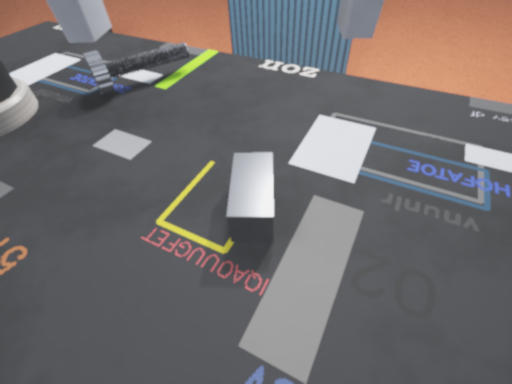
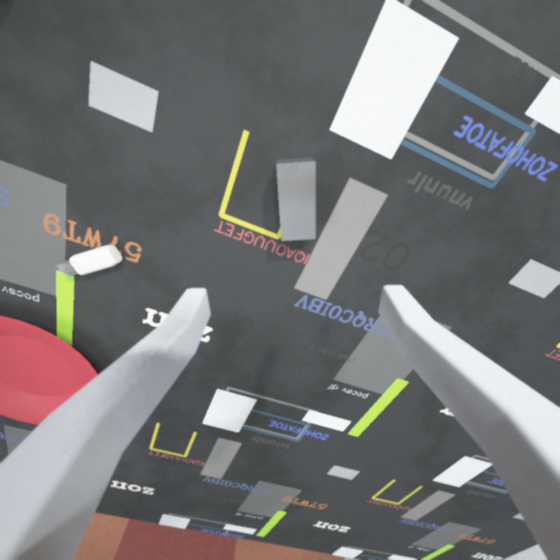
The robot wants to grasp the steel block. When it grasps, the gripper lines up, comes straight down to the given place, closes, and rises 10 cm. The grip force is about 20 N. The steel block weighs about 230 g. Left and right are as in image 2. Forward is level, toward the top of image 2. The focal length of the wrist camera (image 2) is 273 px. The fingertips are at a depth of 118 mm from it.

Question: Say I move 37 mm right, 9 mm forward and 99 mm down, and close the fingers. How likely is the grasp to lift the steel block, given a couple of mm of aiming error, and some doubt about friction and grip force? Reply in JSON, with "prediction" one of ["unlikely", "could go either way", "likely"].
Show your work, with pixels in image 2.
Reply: Open fingertips: (289, 216) and (391, 214)
Their height above the table: 11 mm
Way in: a finger hits the steel block at (288, 231).
Answer: {"prediction": "unlikely"}
